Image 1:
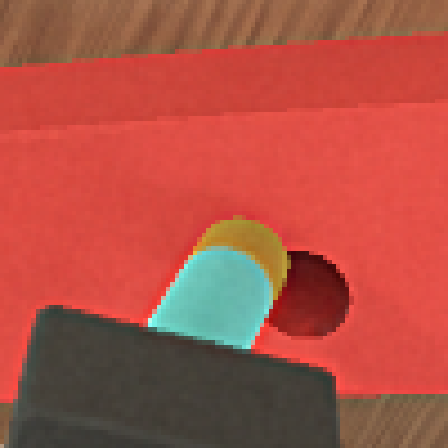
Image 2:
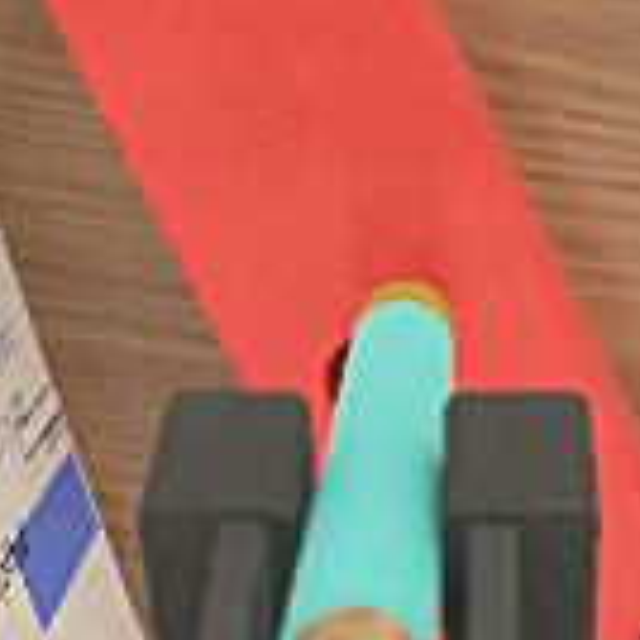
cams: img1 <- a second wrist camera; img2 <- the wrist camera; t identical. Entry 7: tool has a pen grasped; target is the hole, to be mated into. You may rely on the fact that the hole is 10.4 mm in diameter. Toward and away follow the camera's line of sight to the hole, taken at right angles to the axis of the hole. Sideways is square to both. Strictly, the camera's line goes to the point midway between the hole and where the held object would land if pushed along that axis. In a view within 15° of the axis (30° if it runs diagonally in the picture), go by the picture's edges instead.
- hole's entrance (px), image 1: [302, 295]
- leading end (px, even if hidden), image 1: [245, 256]
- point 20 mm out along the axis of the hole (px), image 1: [258, 387]
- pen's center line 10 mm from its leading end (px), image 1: [221, 298]
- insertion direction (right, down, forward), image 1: [0.24, -0.47, 0.85]
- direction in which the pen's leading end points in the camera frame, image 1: [0.24, -0.46, 0.85]
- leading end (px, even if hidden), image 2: [405, 325]
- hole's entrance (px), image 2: [375, 382]
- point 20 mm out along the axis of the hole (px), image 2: [360, 450]
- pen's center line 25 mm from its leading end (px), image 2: [393, 407]
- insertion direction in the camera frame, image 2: [0.01, -0.31, 0.95]
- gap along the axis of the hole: 2.5 mm
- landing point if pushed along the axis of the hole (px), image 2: [407, 317]
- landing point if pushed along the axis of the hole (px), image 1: [250, 246]

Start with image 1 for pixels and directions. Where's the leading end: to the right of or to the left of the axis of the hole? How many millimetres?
left, 7.2 mm

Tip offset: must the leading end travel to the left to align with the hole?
no

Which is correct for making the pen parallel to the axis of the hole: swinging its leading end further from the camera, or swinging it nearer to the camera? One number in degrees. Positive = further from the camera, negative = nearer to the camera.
0

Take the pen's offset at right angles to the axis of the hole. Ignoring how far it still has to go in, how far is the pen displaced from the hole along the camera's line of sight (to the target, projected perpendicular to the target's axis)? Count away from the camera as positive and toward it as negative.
-2.3 mm

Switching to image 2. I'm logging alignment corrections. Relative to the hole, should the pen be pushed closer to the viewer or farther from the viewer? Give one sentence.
It should be pushed farther from the viewer.

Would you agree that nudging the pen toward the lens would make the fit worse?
Yes
